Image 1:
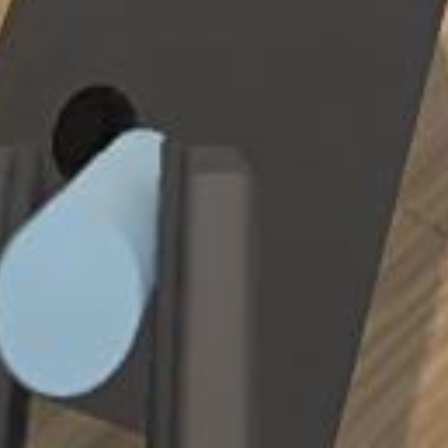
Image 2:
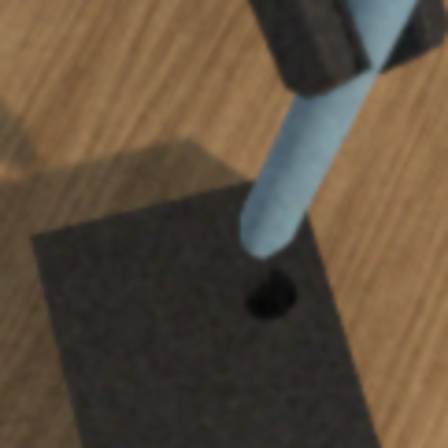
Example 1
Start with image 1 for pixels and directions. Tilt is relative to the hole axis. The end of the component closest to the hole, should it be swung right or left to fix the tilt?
It should be swung left.

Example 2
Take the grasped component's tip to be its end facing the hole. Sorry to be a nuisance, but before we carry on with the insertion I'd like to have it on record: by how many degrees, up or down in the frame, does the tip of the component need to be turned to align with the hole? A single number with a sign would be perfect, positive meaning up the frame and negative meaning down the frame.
+7°

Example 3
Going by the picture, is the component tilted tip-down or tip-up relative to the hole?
tip-down
